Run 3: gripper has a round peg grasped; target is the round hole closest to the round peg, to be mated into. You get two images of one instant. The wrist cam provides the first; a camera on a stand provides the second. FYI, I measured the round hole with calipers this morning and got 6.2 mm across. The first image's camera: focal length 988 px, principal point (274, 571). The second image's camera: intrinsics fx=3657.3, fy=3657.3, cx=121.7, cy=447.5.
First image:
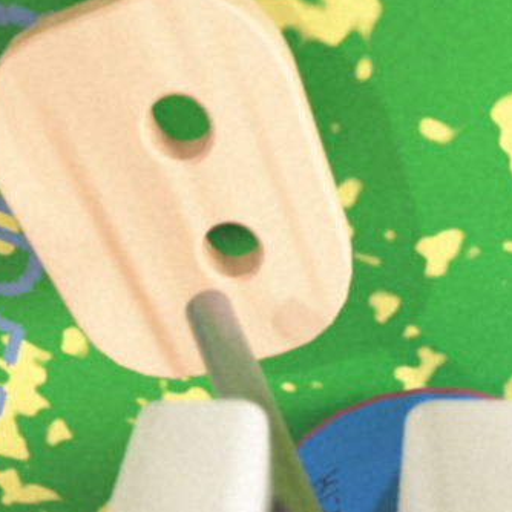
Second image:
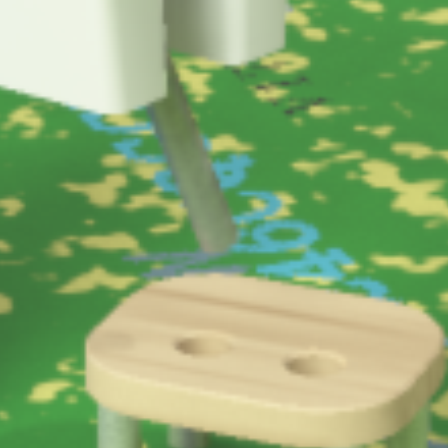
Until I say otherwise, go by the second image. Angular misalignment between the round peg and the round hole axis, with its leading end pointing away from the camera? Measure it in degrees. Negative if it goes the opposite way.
11
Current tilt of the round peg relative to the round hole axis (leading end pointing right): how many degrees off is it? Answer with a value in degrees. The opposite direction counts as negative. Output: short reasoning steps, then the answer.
Leading end at (219, 240)
10 mm back along its center line: (191, 168)
If it were straight, that would be at (219, 156)
The difference has a component of 28.1 px left
At about 9.15 px/mm, that's 28.1 / 9.15 = 3.1 mm
Its back end leans asin(3.1 / 10) = 18° that way, so its leading end points right
=> 18
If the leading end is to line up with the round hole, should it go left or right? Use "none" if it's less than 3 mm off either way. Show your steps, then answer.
Leading end at (219, 240), round hole at (204, 343)
Gap along the axis ≈ 12.6 mm
Pushed straight in, it lands at (219, 343)
Its miss has a component of 14.7 px right
Scale that way ≈ 8.91 px/mm
Offset = 14.7 / 8.91 = 1.6 mm
=> none
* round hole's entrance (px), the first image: (229, 253)
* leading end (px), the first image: (208, 309)
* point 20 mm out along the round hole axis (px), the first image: (212, 369)
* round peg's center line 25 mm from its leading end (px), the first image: (289, 507)
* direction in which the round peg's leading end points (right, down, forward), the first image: [-0.29, -0.77, 0.57]
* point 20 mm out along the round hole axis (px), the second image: (204, 177)
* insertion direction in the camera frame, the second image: [0.01, 0.90, 0.45]
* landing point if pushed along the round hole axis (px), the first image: (219, 240)
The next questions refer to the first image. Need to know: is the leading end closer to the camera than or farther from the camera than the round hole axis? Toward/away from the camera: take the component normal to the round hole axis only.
closer
